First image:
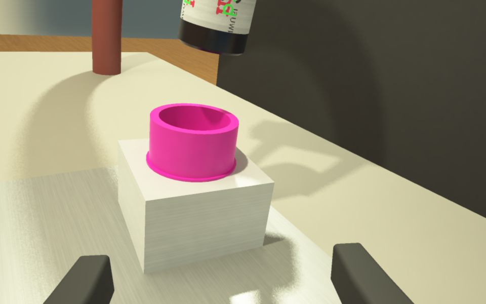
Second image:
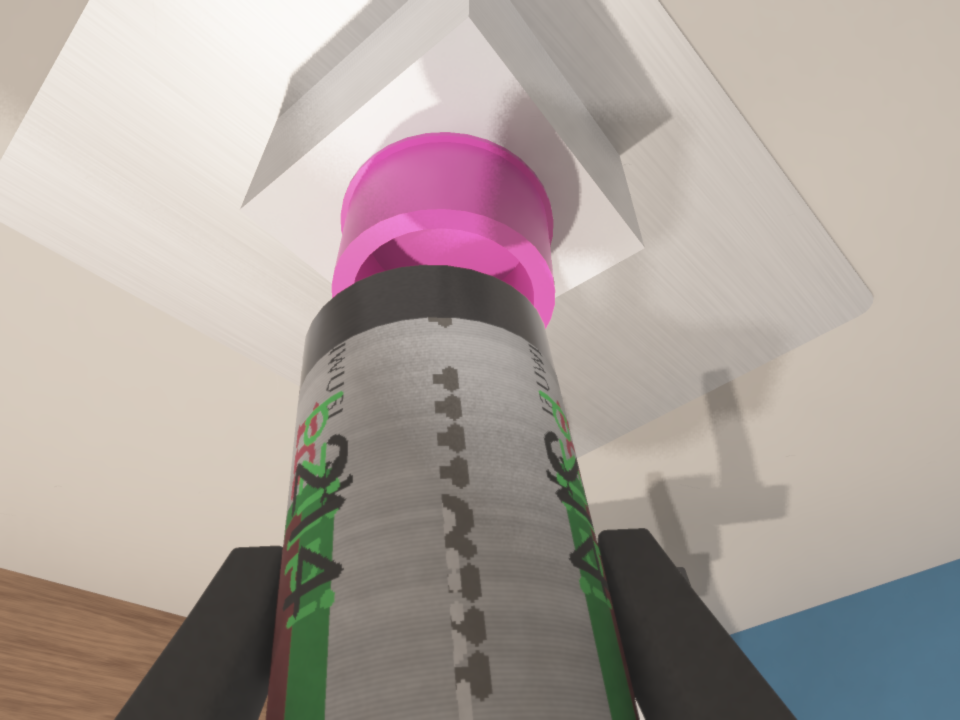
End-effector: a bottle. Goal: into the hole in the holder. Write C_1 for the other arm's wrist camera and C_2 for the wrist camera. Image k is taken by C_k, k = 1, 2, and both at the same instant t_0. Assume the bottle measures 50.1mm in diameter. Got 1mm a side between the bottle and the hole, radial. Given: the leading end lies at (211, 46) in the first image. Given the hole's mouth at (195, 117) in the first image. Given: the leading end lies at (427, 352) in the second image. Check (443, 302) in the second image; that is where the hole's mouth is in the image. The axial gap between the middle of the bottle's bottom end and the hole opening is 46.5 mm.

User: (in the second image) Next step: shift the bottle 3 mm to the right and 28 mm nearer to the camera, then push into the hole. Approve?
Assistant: No. That move goes the wrong way. Swing the bottle's back end 6° to the left, pivoting on its leading end. Move the bottle 3 mm to the right and 28 mm further from the camera. Then slide it straight in.
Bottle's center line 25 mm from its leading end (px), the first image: (217, 11)
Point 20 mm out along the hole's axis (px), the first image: (197, 90)
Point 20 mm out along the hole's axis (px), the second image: (441, 353)
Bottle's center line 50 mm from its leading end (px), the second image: (443, 580)
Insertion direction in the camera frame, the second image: [0.00, -0.74, 0.68]
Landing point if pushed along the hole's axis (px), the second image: (436, 220)
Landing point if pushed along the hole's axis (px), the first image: (205, 106)
